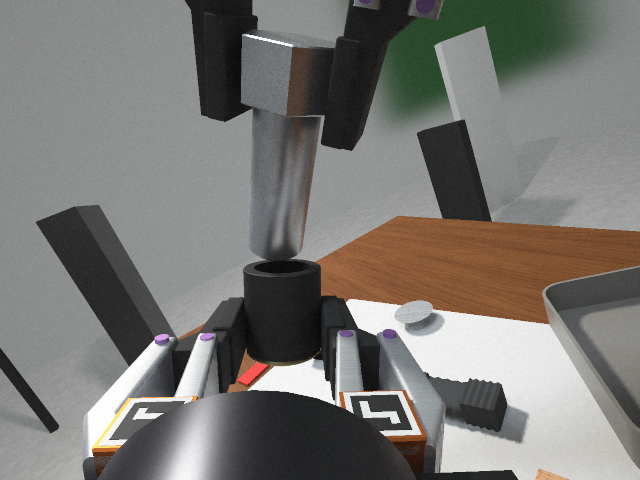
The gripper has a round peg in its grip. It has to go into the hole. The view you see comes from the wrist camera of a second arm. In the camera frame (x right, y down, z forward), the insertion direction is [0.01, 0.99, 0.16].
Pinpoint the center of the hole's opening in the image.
(282, 266)
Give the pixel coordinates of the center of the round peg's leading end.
(274, 247)
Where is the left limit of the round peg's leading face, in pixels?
(252, 245)
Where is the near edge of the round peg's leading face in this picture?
(273, 261)
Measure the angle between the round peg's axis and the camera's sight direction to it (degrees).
54 degrees
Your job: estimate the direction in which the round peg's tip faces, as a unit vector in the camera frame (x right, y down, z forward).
[-0.14, 0.81, 0.57]
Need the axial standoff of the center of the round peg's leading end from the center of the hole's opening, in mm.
8.3 mm
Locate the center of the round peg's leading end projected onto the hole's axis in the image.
(281, 248)
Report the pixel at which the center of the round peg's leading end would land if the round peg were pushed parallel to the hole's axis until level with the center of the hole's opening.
(275, 264)
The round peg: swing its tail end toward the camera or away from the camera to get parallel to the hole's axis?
away
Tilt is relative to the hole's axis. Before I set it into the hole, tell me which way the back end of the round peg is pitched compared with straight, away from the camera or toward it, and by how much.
Toward the camera by 27°
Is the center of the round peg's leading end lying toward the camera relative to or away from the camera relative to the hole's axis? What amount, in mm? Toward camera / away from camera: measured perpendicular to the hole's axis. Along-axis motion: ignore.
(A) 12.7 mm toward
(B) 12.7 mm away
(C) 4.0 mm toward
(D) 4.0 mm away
D
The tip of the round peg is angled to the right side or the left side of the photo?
It is angled to the left side.
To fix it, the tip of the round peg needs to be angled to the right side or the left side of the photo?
It needs to be angled to the right side.
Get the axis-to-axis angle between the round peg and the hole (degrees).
27 degrees
